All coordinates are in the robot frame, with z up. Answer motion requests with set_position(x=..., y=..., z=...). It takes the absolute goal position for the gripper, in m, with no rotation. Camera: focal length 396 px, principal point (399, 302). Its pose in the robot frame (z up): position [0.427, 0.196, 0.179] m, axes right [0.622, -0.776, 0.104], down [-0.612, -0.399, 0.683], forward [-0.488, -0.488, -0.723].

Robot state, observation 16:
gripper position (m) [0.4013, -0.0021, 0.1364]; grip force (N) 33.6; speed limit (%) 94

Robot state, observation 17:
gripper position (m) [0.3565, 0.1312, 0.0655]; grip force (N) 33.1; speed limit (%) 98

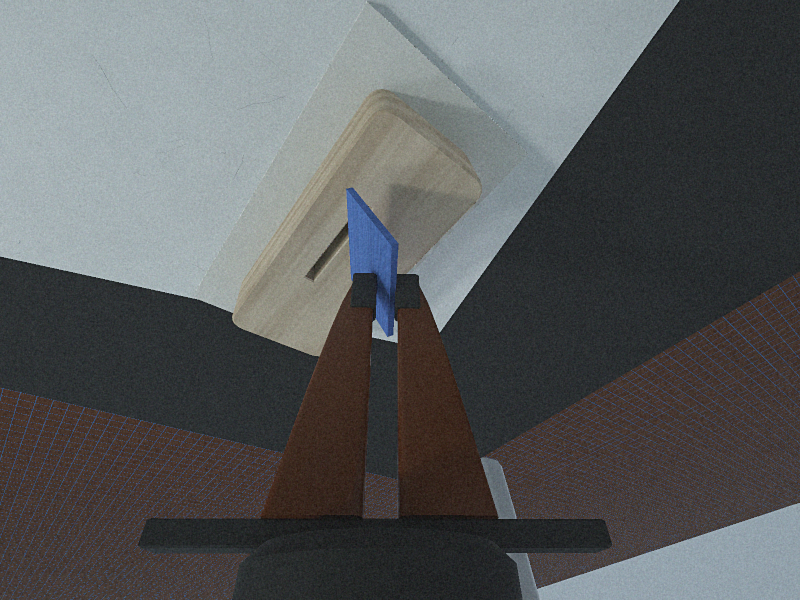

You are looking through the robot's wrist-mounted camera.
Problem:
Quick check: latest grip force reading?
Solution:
33.1 N

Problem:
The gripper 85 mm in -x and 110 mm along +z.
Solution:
set_position(x=0.2715, y=0.1312, z=0.1755)

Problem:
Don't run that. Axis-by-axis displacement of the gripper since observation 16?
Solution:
[-0.0448, 0.1333, -0.0709]
